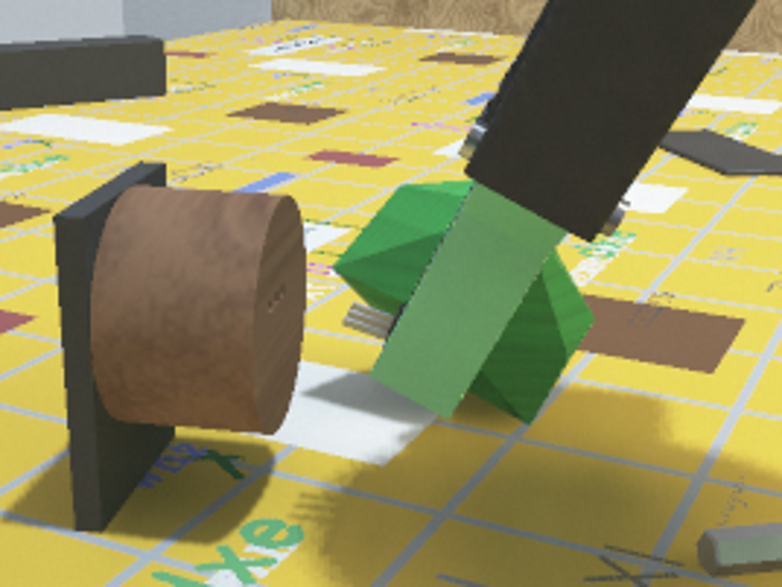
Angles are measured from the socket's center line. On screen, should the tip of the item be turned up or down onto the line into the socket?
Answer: down
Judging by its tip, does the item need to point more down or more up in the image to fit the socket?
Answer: down
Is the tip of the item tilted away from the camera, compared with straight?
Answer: No
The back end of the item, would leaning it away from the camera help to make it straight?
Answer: No
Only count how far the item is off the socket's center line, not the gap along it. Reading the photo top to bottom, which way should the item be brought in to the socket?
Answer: Toward the top
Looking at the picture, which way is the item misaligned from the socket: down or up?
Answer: Down
